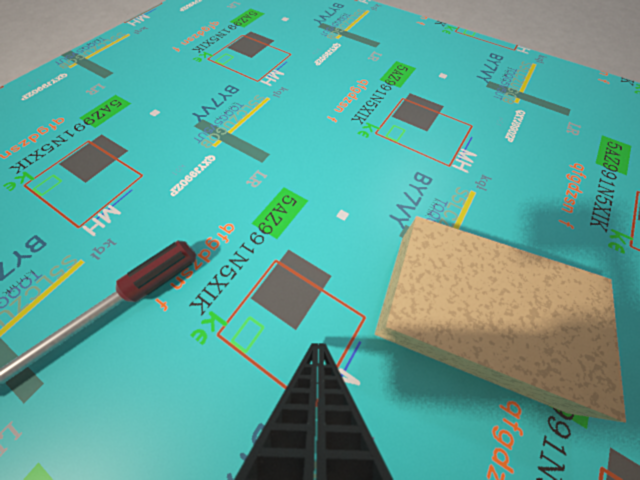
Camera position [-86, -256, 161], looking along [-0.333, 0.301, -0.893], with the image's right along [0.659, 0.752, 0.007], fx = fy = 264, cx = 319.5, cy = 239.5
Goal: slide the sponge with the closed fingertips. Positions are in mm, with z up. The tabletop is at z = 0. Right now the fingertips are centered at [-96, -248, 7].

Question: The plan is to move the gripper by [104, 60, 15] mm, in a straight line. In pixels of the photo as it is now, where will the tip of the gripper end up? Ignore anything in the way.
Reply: [582, 439]

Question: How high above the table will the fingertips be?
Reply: 22 mm

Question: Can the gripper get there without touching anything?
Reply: Yes.
